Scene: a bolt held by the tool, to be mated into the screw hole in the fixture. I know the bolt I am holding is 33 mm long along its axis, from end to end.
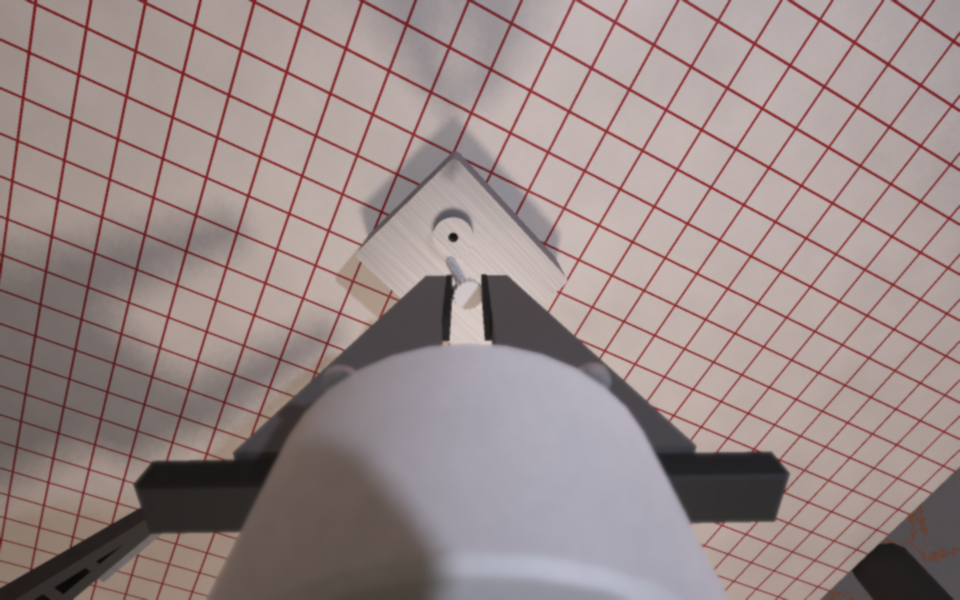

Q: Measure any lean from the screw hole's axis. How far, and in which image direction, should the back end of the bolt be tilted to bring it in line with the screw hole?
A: 12° to the left
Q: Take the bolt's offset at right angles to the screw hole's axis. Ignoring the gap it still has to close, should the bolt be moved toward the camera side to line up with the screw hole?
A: No
